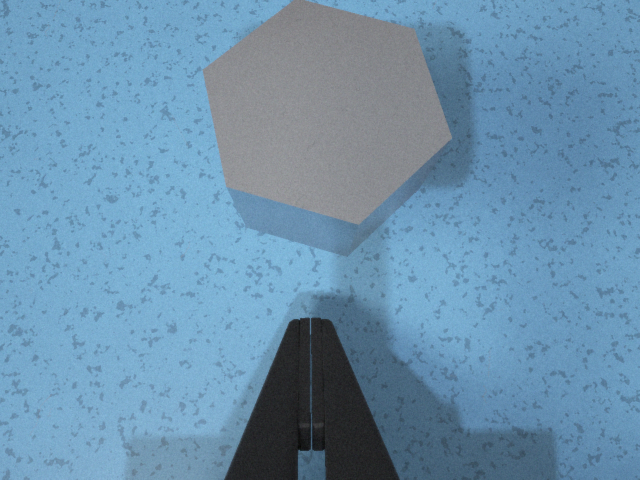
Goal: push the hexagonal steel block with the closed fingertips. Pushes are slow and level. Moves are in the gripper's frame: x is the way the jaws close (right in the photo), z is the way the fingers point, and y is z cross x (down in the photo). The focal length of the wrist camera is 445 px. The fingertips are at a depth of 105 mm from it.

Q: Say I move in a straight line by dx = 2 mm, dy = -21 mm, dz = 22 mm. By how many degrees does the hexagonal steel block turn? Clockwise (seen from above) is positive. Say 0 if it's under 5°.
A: 0

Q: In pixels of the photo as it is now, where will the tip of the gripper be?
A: (319, 206)

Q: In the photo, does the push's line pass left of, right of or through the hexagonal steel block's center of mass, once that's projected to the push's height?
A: Through it
